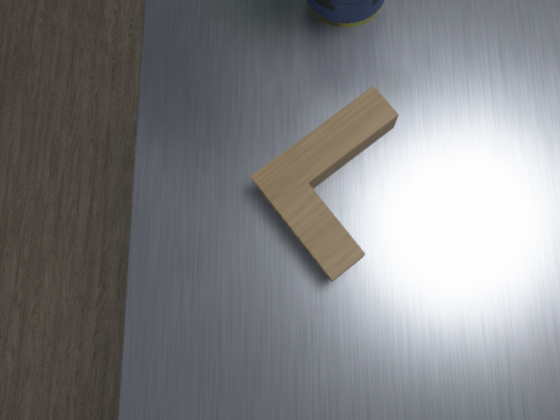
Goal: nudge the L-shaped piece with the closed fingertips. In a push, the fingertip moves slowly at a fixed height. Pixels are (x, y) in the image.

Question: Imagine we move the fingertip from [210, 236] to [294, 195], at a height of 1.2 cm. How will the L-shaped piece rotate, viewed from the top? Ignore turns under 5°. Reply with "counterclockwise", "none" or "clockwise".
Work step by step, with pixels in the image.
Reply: In the image, it goes mostly right.
The center of mass is at [323, 179].
The push's line passes through the center of mass.
Pushing right, through the center of mass, slides it with almost no turn.
Answer: none
